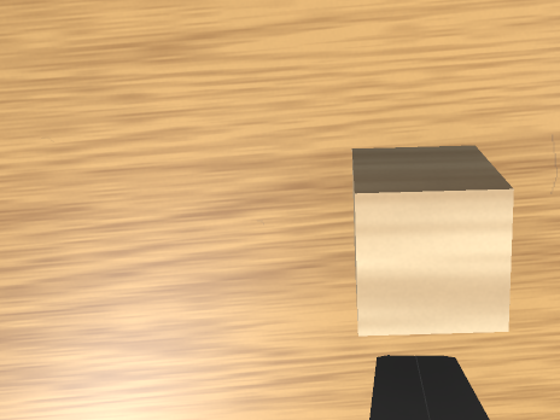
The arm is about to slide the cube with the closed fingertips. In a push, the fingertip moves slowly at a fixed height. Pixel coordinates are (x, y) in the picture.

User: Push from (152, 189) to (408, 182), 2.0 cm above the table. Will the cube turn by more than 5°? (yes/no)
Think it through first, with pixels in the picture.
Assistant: In the picture, it goes mostly right.
The center of mass is at (422, 231). Projected to the push's height, it's at (428, 248).
The push's line passes above the center of mass.
Pushing right, above the center of mass, turns it clockwise.
Answer: yes
